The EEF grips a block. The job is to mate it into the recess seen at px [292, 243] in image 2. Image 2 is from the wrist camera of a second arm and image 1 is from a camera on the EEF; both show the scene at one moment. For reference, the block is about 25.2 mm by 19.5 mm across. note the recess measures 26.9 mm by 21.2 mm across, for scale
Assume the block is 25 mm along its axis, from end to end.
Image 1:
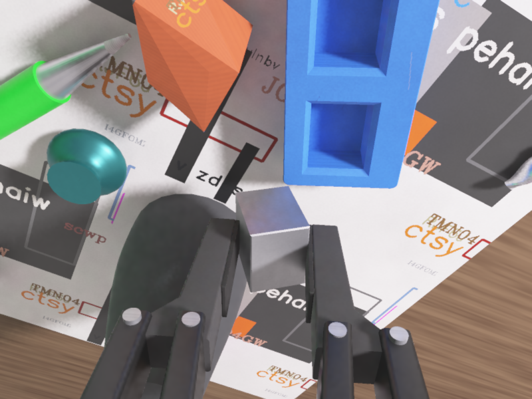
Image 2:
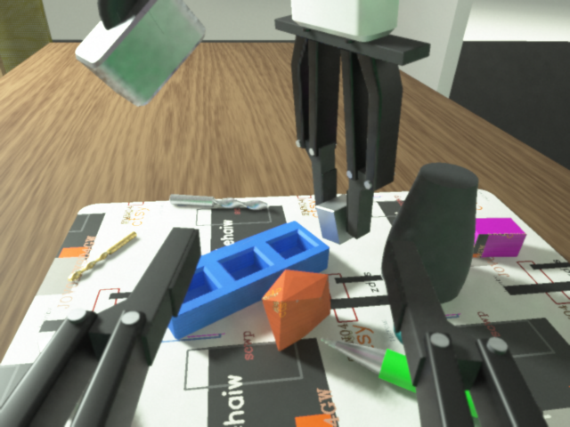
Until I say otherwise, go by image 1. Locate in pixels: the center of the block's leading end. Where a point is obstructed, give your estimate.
x=261, y=216
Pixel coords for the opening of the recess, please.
x=339, y=140
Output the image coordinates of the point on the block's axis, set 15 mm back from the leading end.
x=271, y=242
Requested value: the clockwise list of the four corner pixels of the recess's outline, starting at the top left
x=311, y=106, x=374, y=107, x=364, y=172, x=307, y=170
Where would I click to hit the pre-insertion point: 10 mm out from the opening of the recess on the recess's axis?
x=340, y=156
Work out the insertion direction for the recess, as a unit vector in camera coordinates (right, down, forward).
[0.07, -0.64, 0.77]
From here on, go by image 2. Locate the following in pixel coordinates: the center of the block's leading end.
x=344, y=234
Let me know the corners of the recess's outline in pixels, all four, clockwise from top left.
x=268, y=242, x=297, y=230, x=315, y=244, x=285, y=257
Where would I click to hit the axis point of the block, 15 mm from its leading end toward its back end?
x=341, y=215
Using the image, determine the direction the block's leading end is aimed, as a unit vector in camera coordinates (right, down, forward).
[0.22, 0.91, 0.35]
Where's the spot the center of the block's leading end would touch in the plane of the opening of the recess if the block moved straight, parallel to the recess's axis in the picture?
x=342, y=250
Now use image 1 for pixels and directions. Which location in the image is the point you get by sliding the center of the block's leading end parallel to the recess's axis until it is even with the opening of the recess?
x=264, y=192
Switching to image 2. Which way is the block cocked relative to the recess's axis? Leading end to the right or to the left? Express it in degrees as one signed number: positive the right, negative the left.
15.9
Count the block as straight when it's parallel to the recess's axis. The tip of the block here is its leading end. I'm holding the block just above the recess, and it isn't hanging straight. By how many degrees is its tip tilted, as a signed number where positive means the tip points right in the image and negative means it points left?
15.9°
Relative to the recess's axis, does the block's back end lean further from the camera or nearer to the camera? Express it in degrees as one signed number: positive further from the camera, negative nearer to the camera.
10.1
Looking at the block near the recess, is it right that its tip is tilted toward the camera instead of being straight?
Yes
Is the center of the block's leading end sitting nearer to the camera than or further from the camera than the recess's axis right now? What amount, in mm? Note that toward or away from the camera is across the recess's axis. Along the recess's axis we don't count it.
3 mm nearer
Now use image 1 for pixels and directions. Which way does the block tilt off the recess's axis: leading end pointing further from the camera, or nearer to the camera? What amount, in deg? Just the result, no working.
4.6 degrees further
